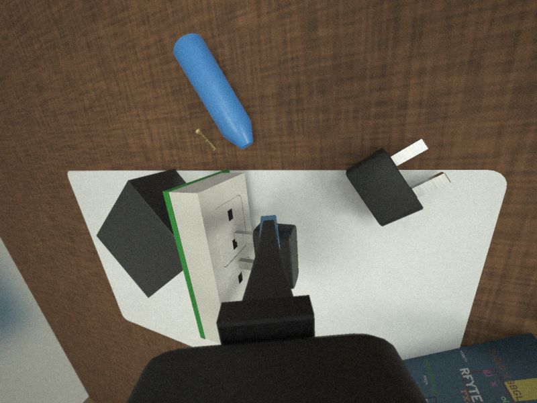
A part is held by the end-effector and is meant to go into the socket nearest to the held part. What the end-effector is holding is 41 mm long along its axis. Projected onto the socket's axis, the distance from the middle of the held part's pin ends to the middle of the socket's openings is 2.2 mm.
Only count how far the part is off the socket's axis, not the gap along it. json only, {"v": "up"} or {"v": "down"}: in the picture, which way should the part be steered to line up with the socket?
{"v": "up"}

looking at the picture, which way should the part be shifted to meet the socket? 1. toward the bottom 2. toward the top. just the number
2

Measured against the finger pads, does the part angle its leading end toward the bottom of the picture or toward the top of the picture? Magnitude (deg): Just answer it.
0 degrees

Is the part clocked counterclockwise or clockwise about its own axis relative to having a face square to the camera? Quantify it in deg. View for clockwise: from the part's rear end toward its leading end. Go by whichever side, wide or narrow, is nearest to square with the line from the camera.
35 degrees counterclockwise

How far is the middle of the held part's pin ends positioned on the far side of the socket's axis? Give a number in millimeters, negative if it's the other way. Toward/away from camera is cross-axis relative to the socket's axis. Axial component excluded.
+7.1

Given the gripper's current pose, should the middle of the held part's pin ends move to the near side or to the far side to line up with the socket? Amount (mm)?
7.1 mm to the near side

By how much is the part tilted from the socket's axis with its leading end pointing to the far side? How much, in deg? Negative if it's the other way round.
-2

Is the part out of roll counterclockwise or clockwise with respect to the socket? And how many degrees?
0 degrees

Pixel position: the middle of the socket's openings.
[232, 229]

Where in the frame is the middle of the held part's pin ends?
[237, 249]

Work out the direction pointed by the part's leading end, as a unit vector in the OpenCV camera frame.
[-0.94, -0.03, 0.34]

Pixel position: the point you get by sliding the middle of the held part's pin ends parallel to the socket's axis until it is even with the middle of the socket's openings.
[234, 249]

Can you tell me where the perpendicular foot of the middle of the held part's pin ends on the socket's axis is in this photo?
[235, 229]
